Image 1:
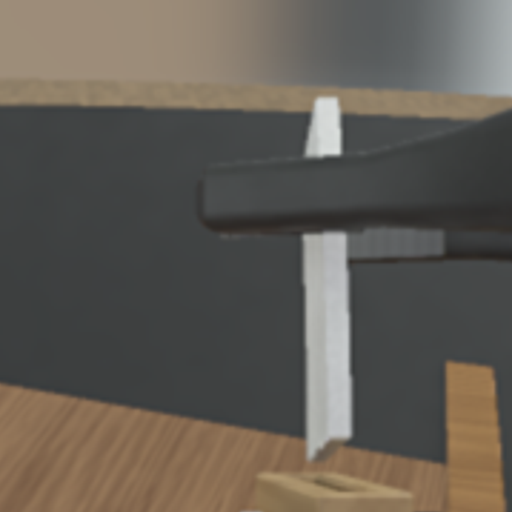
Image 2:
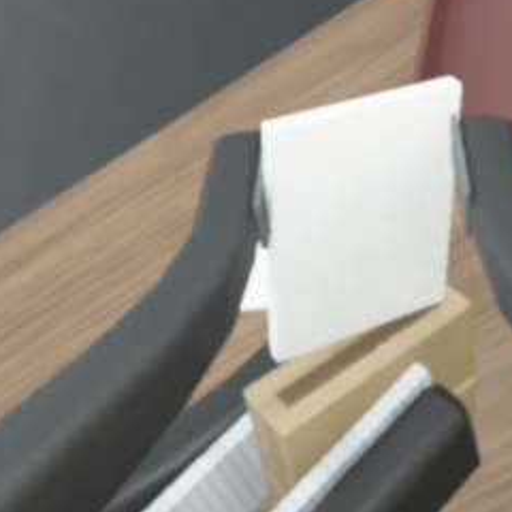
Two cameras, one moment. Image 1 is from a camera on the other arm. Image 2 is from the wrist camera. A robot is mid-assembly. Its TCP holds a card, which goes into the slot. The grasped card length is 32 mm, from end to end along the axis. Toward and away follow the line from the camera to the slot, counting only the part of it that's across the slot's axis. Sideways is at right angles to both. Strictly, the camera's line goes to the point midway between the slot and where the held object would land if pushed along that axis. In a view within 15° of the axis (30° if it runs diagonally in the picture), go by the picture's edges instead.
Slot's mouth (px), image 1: (327, 482)
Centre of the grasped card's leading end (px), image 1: (327, 451)
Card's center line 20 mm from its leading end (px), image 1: (323, 252)
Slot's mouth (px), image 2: (361, 343)
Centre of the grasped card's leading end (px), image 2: (360, 326)
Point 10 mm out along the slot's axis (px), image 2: (354, 286)
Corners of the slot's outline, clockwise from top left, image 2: (275, 390), (426, 289), (441, 301), (288, 404)
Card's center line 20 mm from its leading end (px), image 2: (364, 193)
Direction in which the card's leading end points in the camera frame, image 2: [-0.01, 0.89, 0.45]
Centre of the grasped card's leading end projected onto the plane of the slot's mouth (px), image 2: (362, 342)
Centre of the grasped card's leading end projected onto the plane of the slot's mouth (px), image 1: (326, 481)

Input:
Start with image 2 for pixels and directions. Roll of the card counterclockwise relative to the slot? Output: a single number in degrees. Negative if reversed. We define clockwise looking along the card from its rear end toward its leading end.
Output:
-8

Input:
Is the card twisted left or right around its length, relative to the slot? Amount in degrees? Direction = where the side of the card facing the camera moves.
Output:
8° left

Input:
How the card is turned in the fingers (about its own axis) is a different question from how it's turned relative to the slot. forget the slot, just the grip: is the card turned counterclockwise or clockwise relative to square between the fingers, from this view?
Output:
counterclockwise

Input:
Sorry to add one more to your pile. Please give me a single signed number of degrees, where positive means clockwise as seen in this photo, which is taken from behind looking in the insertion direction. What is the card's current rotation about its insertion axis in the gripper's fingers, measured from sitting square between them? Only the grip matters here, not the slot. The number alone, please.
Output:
-30

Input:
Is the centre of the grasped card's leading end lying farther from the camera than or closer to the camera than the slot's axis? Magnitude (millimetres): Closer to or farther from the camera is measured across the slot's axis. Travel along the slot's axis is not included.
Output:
0.1 mm farther

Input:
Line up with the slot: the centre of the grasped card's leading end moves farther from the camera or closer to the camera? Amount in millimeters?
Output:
0.1 mm closer

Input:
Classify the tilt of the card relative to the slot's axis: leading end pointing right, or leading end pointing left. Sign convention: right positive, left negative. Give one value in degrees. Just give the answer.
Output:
-7

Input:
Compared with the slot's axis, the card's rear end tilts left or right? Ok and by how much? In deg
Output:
7° right

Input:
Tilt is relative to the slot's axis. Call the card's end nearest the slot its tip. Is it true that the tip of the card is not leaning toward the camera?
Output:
No

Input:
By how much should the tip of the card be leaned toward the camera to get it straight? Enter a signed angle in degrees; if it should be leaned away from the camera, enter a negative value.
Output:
-4°

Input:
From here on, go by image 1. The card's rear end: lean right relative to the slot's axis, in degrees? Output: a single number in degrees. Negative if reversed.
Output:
-1
